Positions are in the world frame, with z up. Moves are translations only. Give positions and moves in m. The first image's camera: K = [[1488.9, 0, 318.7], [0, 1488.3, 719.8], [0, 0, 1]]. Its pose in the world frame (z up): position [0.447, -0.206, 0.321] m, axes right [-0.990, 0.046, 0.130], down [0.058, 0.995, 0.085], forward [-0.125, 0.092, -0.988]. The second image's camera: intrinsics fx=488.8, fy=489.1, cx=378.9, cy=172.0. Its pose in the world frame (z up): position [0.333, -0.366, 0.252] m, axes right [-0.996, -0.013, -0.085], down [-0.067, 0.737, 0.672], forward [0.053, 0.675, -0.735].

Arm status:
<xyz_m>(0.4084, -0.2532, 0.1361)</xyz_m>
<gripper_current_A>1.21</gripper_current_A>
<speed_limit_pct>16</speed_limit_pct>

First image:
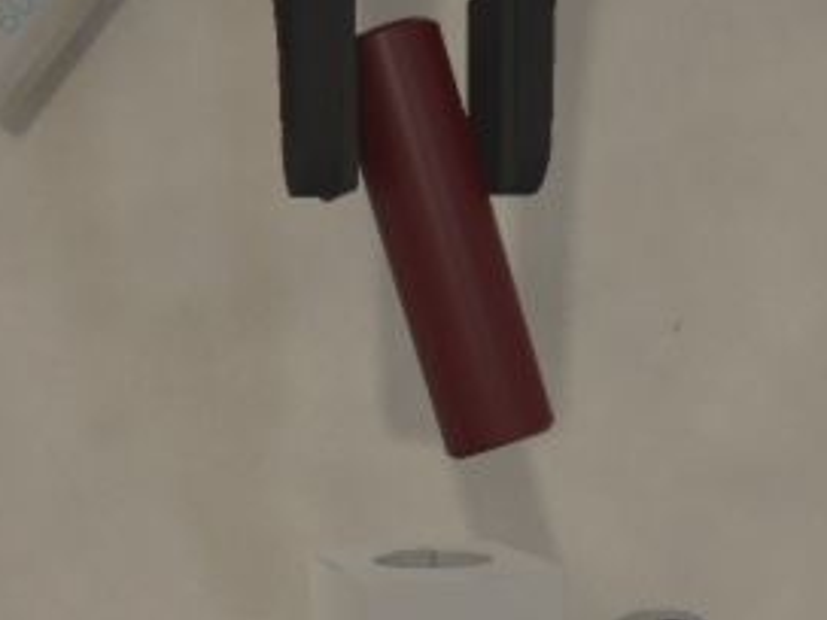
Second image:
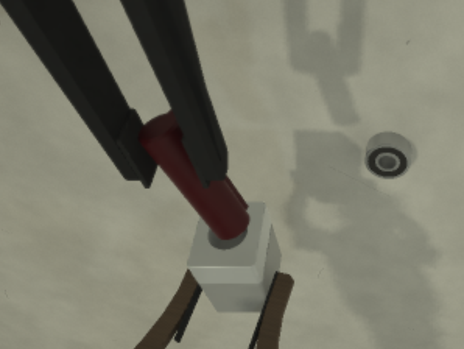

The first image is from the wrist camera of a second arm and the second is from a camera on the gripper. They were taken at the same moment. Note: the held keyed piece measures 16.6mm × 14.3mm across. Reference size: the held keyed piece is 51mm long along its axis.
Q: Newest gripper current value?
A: 1.21 A
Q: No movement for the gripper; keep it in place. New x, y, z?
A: (0.4084, -0.2532, 0.1361)
